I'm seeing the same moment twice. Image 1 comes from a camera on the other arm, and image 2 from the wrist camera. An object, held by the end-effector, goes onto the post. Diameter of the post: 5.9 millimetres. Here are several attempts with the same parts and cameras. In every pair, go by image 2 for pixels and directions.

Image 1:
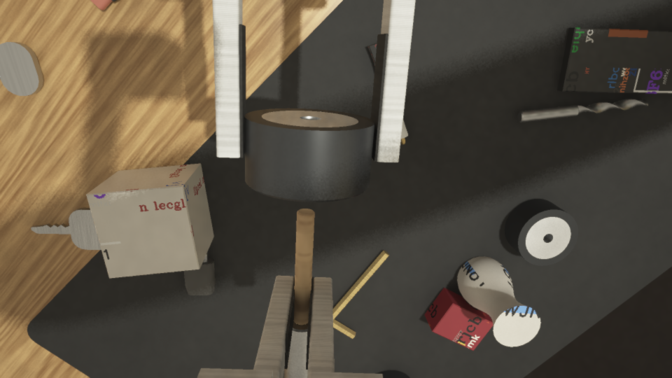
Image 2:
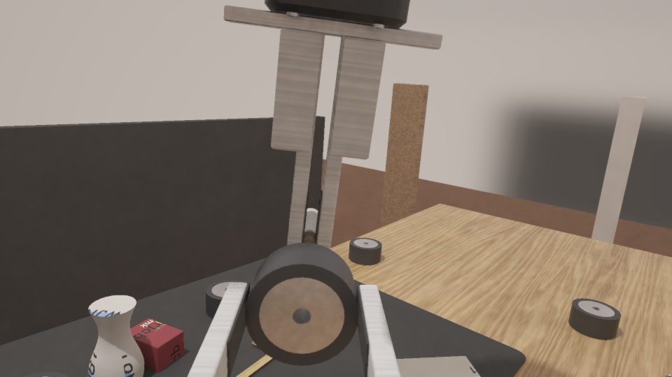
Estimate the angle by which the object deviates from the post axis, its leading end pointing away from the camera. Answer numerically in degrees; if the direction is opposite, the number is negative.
0.1
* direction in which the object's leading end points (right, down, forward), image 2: [-0.02, -0.25, 0.97]

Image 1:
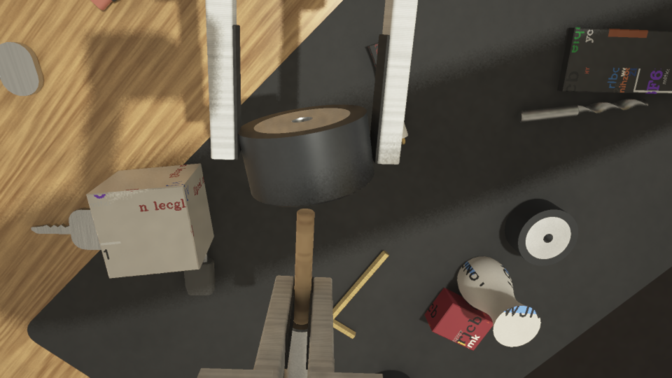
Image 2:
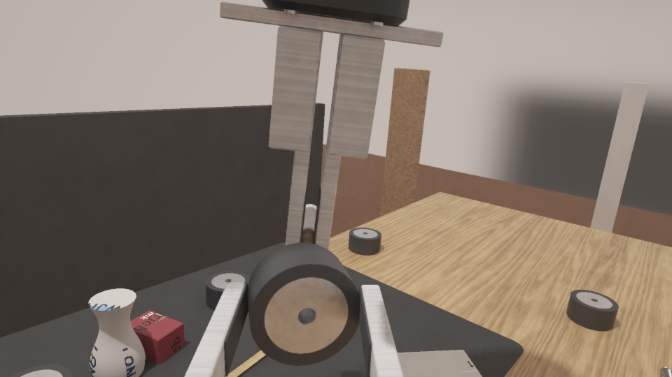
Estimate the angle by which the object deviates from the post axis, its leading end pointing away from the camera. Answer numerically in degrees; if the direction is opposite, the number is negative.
2.7
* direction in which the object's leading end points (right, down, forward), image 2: [-0.23, -0.25, 0.94]
